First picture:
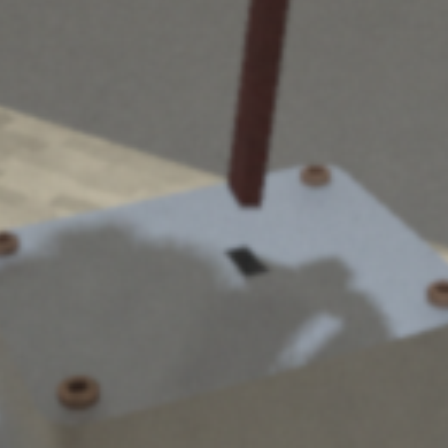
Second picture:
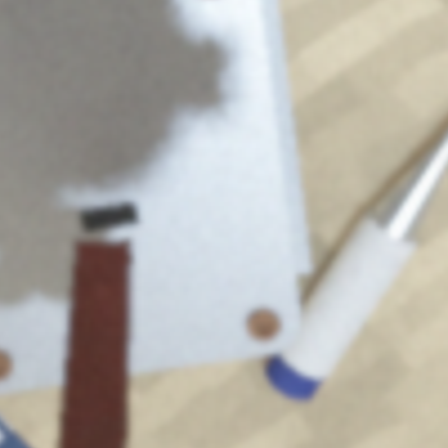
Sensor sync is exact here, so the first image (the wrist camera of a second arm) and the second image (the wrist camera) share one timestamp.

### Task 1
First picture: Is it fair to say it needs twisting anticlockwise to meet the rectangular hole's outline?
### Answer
Yes
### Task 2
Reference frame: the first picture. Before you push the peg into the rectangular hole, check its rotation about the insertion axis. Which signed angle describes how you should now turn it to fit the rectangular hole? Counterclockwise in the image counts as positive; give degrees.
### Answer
+8°
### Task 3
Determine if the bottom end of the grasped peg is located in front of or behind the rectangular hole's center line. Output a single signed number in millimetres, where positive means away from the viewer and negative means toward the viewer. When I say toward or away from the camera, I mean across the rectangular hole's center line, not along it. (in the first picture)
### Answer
-0.1
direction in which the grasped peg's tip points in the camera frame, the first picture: [-0.14, 0.92, 0.35]
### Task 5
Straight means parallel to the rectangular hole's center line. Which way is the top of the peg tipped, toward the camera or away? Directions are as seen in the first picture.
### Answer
away
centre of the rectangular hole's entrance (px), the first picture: (246, 261)
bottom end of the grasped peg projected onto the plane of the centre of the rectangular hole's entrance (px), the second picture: (109, 216)
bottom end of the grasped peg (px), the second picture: (104, 247)
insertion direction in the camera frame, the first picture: [0.00, 0.91, 0.42]
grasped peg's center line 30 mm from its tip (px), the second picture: (95, 397)
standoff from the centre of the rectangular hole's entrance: 10.2 mm
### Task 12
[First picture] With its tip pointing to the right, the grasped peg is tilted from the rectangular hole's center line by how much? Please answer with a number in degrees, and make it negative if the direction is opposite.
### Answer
-8
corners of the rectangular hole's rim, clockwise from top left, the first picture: (223, 251), (246, 245), (269, 271), (245, 277)
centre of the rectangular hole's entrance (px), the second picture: (109, 217)
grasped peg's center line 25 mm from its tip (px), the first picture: (265, 27)
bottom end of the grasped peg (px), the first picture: (243, 198)
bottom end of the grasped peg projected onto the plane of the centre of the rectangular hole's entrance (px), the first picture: (245, 261)
